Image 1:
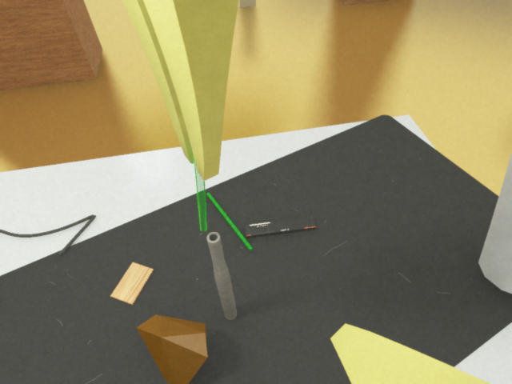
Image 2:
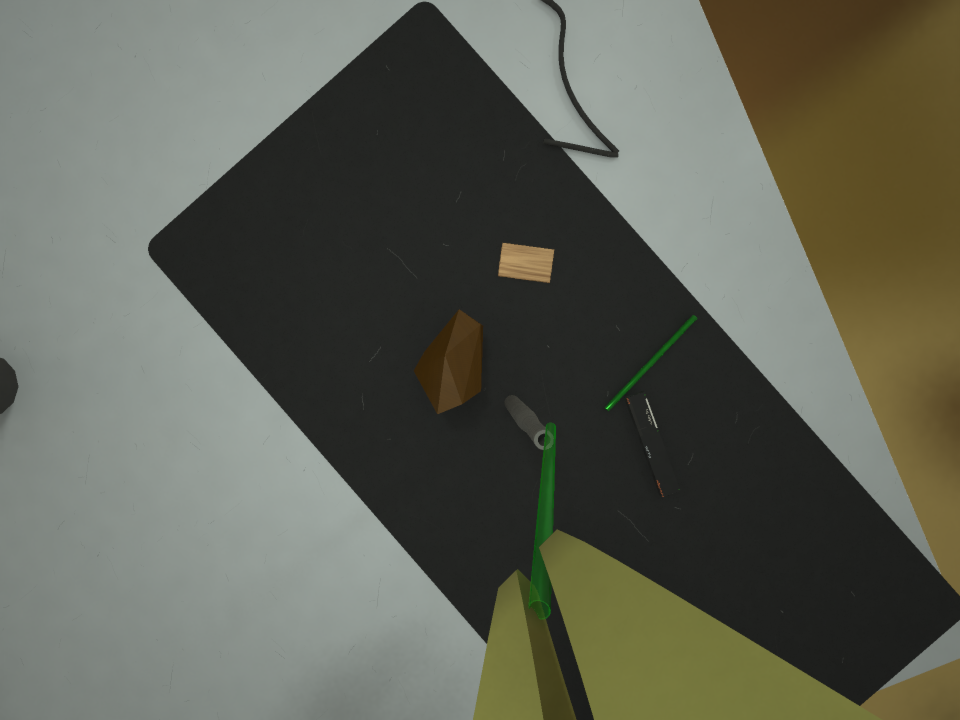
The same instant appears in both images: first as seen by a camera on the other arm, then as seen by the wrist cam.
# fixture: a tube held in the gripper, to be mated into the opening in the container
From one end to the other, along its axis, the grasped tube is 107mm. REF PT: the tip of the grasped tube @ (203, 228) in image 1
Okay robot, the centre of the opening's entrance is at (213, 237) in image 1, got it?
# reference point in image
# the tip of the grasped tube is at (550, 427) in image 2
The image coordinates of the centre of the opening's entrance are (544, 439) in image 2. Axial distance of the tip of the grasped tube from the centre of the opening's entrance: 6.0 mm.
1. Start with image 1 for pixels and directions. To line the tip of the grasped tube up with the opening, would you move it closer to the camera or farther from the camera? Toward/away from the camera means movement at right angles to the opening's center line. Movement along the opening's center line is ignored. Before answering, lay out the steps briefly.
Image 1: tip at (203, 228), opening at (213, 237)
Image 2: tip at (550, 427), opening at (544, 439)
Let g be the gap along the axis, d the offset away from image 1's camera, and s the offset to the right in image 1
s ≈ -5.3 mm
In image 1 it looks 7.6 mm out along the axis: 0.55 g + 0.83 d + 0.02 s = 7.6
In image 2 it looks 6.2 mm across the axis (right is positive): 0.98 d - 0.21 s = 6.2
Solving: g = 6.2 mm, d = 5.2 mm
Answer: closer
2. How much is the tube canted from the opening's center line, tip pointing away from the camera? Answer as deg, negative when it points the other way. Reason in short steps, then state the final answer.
Tip at (203, 228)
50 mm back along its center line: (201, 200)
If it were straight, that would be at (191, 182)
The difference has a component of 17.6 px closer to the camera
At about 1.27 px/mm, that's 17.6 / 1.27 = 13.9 mm
Its rear end leans asin(13.9 / 50) = 16° that way, so its tip points farther from the camera
Answer: 16
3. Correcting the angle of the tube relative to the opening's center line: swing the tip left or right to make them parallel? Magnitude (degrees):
4° right
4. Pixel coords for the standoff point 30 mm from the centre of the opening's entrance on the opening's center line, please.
(207, 212)
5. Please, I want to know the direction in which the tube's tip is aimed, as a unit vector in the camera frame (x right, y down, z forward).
[-0.12, 0.43, 0.90]
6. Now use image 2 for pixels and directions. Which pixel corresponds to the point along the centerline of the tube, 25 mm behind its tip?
(549, 449)
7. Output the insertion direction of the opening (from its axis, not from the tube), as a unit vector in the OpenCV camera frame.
[0.01, 0.00, 1.00]
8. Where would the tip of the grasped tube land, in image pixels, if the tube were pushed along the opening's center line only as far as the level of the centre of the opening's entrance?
(548, 425)
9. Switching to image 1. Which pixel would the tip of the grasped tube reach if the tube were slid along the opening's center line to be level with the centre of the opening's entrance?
(204, 233)
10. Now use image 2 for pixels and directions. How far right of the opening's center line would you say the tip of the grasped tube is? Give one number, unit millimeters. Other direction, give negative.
2.1
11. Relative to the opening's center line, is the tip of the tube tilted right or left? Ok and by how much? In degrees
12° right
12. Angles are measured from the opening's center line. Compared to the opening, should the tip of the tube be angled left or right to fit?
Left.
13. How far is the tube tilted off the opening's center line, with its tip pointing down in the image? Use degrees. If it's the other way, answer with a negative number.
-11
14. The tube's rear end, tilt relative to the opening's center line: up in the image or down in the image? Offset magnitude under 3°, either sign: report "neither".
down
